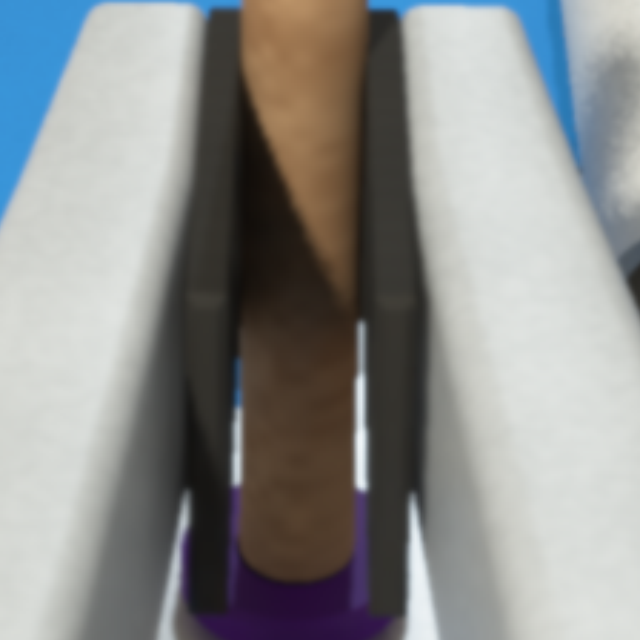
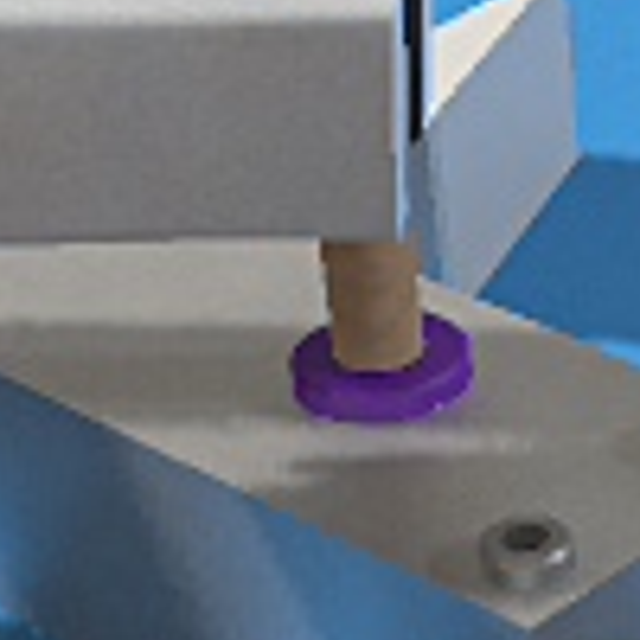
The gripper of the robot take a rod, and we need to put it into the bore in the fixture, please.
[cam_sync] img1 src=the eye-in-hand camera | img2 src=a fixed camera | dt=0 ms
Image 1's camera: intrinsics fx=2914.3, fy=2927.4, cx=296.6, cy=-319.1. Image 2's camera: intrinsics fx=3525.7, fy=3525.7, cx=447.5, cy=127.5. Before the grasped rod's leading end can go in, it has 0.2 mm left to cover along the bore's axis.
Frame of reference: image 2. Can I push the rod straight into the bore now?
Yes. It's lined up and straight, so guide it straight in.
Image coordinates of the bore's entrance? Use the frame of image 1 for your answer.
[295, 544]
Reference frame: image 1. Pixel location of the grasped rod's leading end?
[297, 541]
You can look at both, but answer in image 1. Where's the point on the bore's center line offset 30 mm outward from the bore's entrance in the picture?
[299, 95]
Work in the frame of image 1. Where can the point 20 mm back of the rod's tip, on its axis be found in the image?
[301, 250]
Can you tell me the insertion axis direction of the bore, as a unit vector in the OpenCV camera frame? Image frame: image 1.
[-0.01, 0.91, 0.41]
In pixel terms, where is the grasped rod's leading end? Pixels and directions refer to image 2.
[378, 349]
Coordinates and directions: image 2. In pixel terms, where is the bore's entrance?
[379, 350]
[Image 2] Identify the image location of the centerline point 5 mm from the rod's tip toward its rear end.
[371, 289]
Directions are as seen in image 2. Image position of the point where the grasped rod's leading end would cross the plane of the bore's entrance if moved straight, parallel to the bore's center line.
[379, 351]
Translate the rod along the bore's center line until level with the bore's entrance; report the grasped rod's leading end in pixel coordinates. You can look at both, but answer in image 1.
[297, 544]
